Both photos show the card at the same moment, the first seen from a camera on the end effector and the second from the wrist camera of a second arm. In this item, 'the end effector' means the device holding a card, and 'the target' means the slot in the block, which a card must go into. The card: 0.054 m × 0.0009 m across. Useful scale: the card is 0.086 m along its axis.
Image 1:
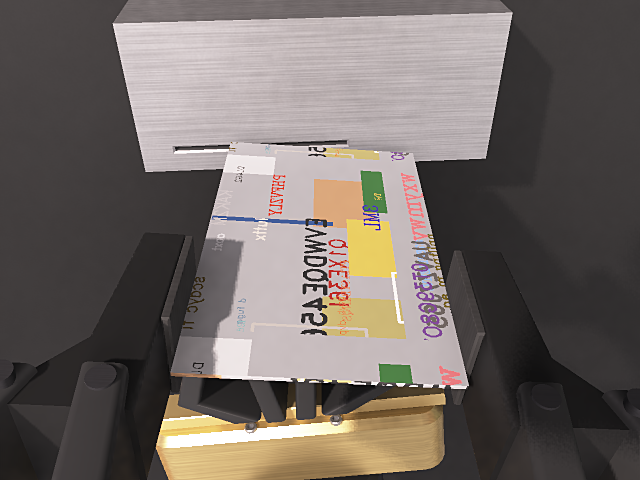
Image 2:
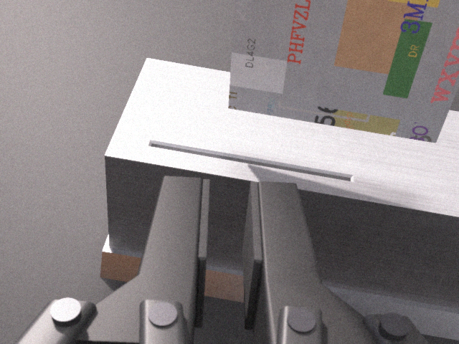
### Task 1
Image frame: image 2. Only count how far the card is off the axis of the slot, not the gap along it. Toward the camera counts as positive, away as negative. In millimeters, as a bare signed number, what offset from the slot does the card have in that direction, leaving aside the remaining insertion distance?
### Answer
-7.4
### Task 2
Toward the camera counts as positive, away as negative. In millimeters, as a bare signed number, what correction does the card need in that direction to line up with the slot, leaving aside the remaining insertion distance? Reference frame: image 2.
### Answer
7.4
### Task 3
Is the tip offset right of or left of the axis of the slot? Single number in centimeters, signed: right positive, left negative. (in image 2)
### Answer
1.78
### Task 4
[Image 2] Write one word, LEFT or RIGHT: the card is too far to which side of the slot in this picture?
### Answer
RIGHT
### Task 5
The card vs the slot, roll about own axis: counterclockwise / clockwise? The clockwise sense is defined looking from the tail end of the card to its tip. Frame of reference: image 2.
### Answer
Clockwise
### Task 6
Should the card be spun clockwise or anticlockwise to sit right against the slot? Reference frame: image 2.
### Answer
anticlockwise
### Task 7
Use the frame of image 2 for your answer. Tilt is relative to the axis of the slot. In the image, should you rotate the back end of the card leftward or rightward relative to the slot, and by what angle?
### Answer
Rightward, 4°
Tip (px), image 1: (322, 148)
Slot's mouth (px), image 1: (261, 146)
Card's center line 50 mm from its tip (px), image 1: (321, 255)
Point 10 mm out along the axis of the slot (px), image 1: (261, 162)
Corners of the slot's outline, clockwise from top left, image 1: (177, 147), (344, 141), (344, 145), (178, 151)
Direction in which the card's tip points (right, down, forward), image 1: [0.00, -0.61, 0.80]
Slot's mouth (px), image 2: (251, 160)
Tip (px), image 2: (329, 124)
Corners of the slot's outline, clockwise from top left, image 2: (155, 142), (347, 175), (347, 179), (154, 145)
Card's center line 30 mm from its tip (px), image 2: (353, 20)
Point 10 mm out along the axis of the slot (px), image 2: (256, 132)
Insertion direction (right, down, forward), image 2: [-0.12, 0.71, 0.69]
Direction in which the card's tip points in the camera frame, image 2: [-0.05, 0.72, 0.69]
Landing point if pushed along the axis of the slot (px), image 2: (319, 159)
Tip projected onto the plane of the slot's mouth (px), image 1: (319, 129)
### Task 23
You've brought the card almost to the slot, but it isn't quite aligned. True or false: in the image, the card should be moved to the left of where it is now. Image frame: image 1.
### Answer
True
